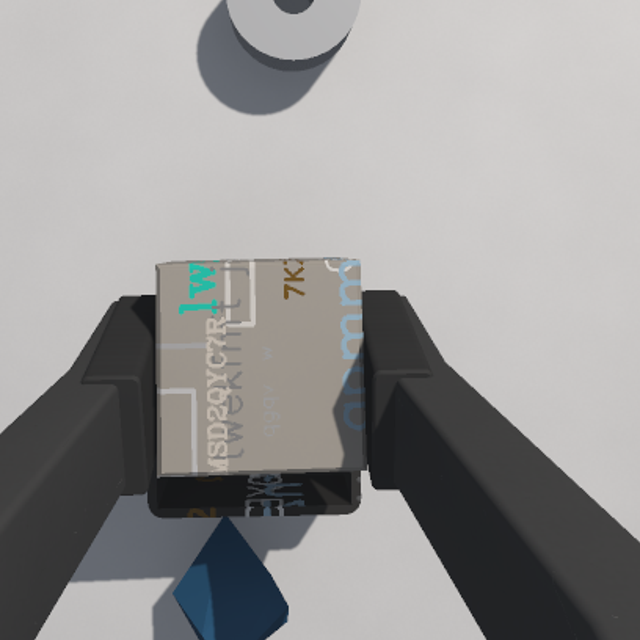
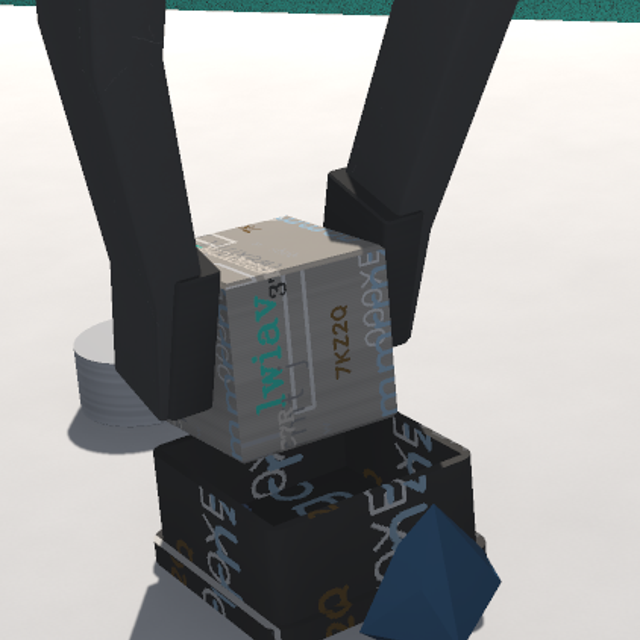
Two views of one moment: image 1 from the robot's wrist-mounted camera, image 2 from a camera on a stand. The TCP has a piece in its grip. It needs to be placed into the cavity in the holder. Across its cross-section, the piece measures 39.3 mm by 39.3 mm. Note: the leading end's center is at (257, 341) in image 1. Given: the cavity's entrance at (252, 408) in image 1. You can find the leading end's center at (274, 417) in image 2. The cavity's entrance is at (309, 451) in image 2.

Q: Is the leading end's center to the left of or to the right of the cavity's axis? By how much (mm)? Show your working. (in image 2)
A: Leading end at (274, 417), cavity at (309, 451)
Gap along the axis ≈ 2.0 mm
Pushed straight in, it lands at (275, 425)
Its miss has a component of 31.4 px to the left
Scale that way ≈ 4.6 px/mm
Offset = 31.4 / 4.6 = 6.8 mm
=> 6.8 mm left
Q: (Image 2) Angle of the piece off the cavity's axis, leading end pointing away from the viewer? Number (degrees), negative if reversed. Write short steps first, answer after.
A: If it were straight, the piece would be seen about 66° from end-on
It's seen about 70° from end-on
Its tail end leans 70 - 66 = 4° away from the viewer, so its leading end points toward the viewer
=> -4
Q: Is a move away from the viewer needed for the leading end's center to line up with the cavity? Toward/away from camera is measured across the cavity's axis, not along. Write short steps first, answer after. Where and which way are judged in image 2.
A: Image 2: leading end at (274, 417), cavity at (309, 451)
Image 1: leading end at (257, 341), cavity at (252, 408)
Let g be the gap along the axis, d the offset away from image 2's camera, and s the offset to the right in image 2
s ≈ -6.8 mm
In image 2 it looks 8.2 mm out along the axis: 0.9 g + 0.43 d = 8.2
In image 1 it looks -15.3 mm out along the axis: 0.26 g - 0.89 d + 0.38 s = -15.3
Solving: g = 2.0 mm, d = 14.9 mm
=> No
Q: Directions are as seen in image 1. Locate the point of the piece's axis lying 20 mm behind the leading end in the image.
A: (258, 353)
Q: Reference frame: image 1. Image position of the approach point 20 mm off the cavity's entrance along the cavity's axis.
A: (250, 433)
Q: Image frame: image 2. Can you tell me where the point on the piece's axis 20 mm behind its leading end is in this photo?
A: (266, 331)
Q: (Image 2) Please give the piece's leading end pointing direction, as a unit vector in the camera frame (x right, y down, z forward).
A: [0.08, 0.98, 0.21]
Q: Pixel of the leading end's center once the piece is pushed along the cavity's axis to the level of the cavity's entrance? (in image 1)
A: (257, 340)
